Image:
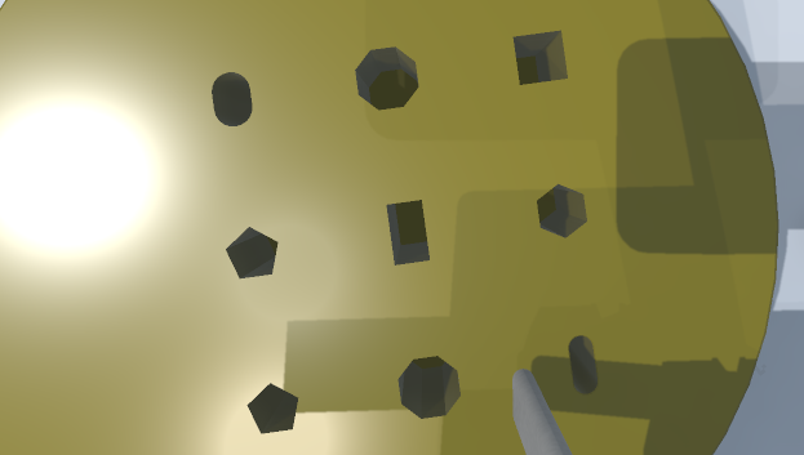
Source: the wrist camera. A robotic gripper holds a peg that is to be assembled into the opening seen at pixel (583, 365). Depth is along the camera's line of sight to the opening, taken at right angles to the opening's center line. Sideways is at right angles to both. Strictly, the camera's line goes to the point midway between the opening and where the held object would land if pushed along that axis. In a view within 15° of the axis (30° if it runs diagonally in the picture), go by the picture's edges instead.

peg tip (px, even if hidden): [522, 396]
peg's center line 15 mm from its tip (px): [538, 432]
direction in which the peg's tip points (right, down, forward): [-0.04, -0.02, 1.00]
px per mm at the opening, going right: 6.7
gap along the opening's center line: 8 mm
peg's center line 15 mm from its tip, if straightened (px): [535, 427]
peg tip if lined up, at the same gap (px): [593, 377]

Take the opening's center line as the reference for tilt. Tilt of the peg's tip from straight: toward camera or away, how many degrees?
Toward, 3°

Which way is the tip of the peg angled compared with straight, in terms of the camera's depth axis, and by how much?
Toward the camera, 3°

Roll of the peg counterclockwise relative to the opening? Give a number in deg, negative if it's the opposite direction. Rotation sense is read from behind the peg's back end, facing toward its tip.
-7
